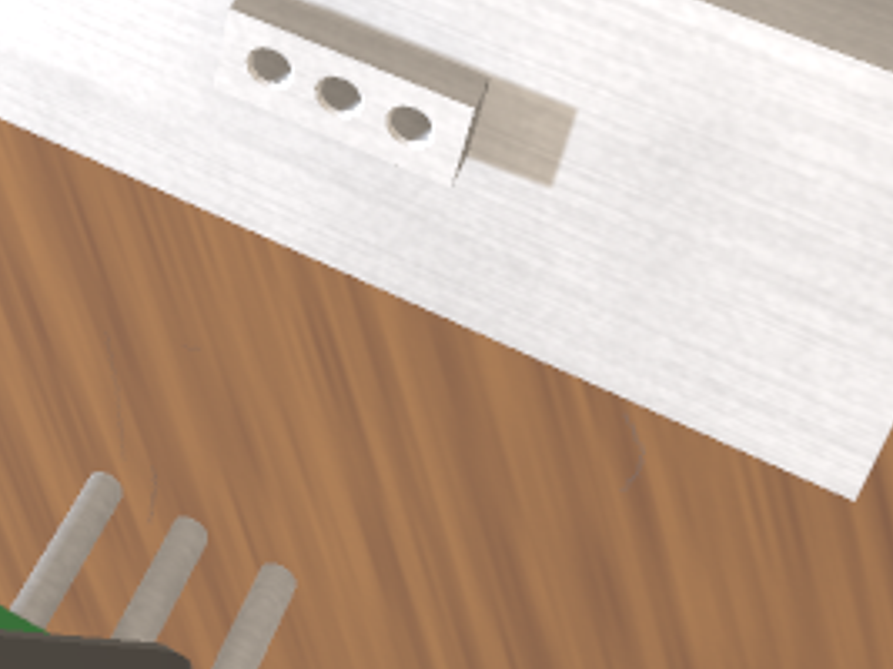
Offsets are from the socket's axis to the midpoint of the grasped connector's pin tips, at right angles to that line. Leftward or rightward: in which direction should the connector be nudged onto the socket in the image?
Leftward
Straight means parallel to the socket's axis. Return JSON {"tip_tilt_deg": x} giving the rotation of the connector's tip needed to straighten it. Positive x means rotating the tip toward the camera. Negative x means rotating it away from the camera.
{"tip_tilt_deg": 3}
